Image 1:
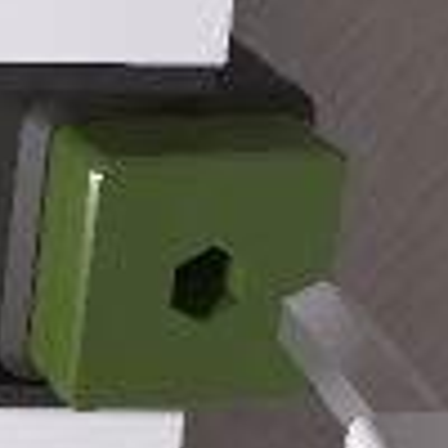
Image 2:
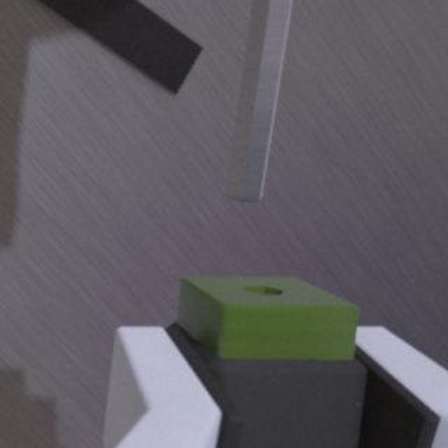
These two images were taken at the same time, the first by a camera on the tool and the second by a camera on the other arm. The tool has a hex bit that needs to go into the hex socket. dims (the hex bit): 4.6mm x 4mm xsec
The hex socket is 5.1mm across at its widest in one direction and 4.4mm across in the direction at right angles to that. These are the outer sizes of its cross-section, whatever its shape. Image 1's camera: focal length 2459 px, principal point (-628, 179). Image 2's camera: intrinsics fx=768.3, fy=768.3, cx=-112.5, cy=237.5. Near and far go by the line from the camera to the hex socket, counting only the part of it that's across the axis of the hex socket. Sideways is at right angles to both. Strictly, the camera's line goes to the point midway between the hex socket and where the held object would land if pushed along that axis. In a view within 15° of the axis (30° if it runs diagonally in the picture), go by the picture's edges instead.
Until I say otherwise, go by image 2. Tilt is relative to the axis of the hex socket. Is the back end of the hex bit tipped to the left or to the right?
right

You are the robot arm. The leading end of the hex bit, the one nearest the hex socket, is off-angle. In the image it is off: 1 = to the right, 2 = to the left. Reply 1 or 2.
2

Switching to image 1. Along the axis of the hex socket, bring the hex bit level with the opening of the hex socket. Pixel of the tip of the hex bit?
(221, 231)

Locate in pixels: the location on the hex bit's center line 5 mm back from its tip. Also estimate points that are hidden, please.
(348, 358)

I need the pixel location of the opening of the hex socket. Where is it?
(208, 285)

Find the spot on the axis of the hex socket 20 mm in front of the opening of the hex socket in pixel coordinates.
(373, 443)

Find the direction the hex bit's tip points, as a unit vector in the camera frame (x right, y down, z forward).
[0.01, -0.38, 0.93]

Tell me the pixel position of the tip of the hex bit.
(315, 317)

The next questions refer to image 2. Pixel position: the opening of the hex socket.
(263, 290)

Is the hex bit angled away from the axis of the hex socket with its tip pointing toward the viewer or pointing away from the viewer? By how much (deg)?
Away, 6°

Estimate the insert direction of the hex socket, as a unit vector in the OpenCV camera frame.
[0.00, 0.98, 0.18]

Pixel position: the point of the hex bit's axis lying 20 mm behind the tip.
(267, 34)

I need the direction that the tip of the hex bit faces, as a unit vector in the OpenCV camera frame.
[0.00, 0.95, 0.30]

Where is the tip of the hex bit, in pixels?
(243, 197)

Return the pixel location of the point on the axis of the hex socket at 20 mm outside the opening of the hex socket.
(277, 133)

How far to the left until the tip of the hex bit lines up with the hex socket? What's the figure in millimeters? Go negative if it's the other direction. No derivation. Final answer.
-3

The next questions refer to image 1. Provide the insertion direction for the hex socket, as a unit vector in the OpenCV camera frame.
[-0.11, -0.37, 0.92]

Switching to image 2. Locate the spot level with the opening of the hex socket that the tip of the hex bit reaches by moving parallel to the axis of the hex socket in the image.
(235, 289)
